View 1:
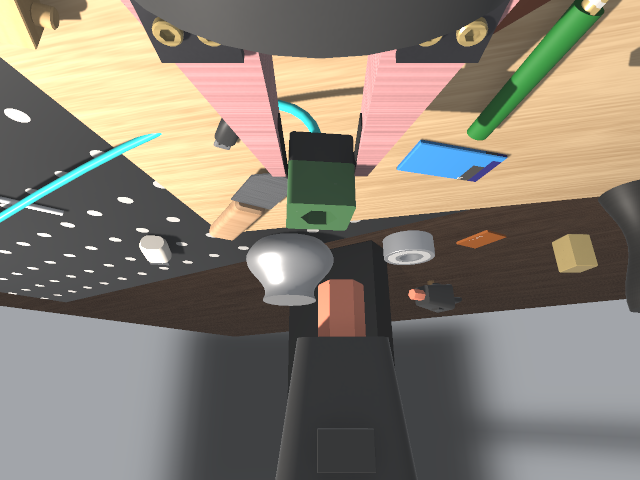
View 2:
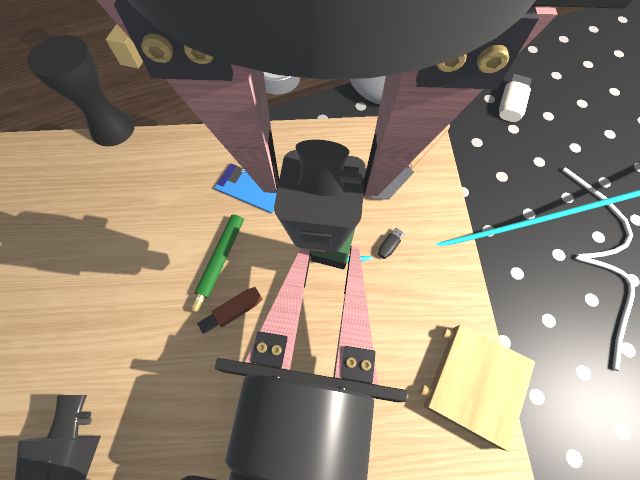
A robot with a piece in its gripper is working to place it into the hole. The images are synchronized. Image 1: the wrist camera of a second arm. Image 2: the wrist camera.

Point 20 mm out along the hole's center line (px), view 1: [319, 271]
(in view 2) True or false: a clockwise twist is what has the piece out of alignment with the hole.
False
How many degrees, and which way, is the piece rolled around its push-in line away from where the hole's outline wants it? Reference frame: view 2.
8° counterclockwise.
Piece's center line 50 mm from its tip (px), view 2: [320, 189]
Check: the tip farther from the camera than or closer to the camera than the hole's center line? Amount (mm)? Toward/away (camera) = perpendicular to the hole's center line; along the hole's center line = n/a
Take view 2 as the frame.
Closer, 19 mm
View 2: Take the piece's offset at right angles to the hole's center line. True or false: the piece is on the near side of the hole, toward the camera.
True
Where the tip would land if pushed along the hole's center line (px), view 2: [318, 261]
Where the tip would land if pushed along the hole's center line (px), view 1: [338, 192]
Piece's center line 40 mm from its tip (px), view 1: [344, 444]
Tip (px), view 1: [340, 284]
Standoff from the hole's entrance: 29 mm
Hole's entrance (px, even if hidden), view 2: [333, 233]
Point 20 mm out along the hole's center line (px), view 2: [335, 218]
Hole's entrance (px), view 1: [319, 218]
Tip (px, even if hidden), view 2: [319, 241]
